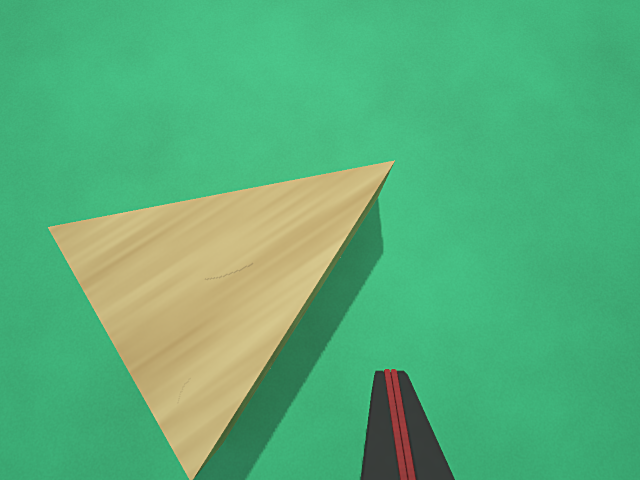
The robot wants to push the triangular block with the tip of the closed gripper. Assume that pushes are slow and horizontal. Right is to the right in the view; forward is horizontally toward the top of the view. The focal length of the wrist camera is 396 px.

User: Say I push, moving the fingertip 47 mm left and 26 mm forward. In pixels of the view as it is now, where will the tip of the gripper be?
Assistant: [222, 283]

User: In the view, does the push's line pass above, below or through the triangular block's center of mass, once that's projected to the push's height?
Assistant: Through it

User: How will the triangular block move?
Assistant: It slides along with almost no turn.

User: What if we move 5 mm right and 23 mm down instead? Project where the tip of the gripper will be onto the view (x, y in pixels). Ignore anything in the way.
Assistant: [390, 369]

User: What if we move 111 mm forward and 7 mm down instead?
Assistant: [372, 45]
